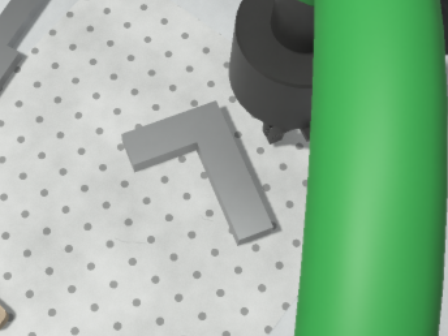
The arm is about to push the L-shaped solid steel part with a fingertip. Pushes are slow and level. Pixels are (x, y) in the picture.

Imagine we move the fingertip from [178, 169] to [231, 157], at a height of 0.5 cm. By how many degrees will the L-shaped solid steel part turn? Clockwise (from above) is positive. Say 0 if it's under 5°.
0
